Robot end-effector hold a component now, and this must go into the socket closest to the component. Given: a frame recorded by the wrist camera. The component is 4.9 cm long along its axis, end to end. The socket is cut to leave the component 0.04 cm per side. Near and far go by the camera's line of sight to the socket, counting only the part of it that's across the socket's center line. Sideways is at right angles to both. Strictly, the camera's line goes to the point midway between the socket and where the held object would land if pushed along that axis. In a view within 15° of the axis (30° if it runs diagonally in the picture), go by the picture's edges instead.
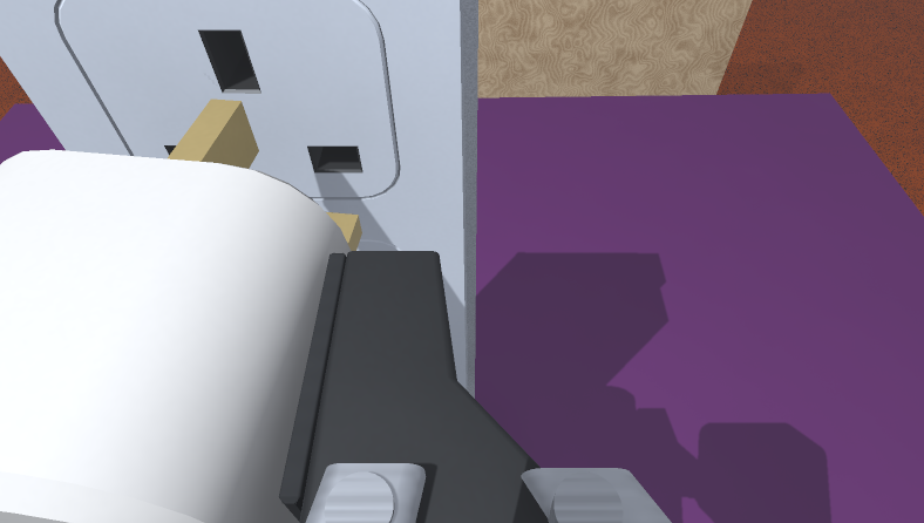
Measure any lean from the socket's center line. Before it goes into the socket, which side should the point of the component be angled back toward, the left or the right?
It should be angled back toward the left.
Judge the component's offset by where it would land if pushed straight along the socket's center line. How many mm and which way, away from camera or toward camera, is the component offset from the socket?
2.9 mm away from the camera.
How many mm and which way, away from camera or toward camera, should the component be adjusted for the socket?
2.9 mm toward the camera.
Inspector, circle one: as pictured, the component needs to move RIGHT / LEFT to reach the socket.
Left
